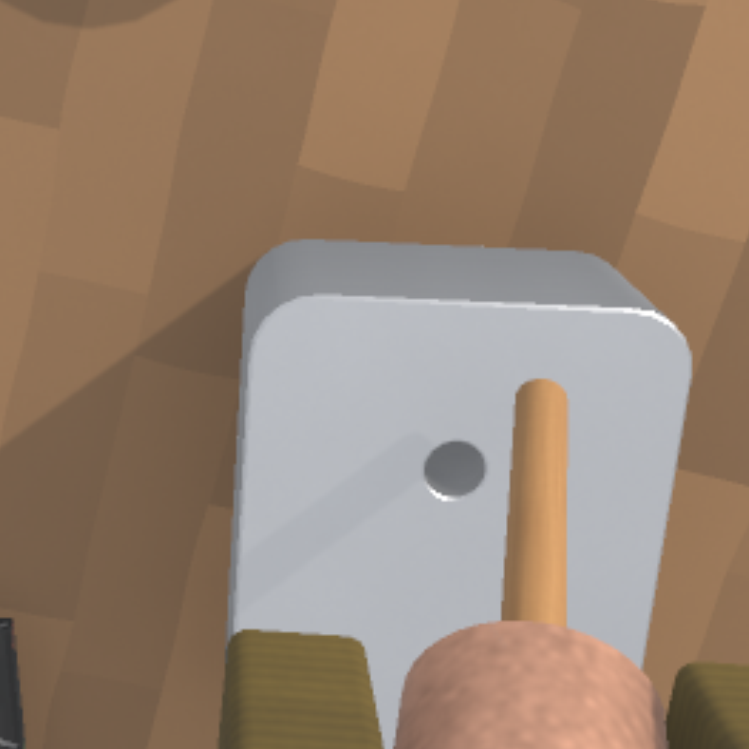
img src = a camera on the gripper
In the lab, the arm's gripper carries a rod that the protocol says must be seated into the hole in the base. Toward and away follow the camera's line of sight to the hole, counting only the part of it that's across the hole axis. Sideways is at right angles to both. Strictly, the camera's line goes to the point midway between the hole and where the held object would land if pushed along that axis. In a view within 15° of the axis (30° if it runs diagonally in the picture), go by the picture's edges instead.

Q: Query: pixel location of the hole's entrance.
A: (455, 470)

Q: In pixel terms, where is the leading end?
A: (541, 398)

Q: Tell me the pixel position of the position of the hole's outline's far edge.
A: (468, 495)

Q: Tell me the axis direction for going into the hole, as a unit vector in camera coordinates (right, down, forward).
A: [0.00, -0.30, 0.95]

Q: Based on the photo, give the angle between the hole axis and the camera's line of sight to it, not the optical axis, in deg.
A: 27°

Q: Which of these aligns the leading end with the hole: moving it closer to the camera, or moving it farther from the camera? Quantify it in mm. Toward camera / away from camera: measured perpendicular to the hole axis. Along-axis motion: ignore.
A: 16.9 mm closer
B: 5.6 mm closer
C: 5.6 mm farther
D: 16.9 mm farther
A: C

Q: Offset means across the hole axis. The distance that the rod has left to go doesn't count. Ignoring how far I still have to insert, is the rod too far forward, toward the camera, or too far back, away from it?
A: It's too far forward.

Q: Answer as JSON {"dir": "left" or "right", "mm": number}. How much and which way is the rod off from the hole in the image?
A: {"dir": "right", "mm": 9.9}

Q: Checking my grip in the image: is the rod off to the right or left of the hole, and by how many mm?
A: Right, 9.9 mm

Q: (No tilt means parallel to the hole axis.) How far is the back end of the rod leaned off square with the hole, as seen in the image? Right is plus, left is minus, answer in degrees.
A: -18°

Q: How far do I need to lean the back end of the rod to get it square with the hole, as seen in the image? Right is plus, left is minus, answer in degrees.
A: 18°

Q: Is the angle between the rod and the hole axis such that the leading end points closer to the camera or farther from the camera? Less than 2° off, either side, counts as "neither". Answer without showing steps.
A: closer

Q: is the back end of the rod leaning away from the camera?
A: yes
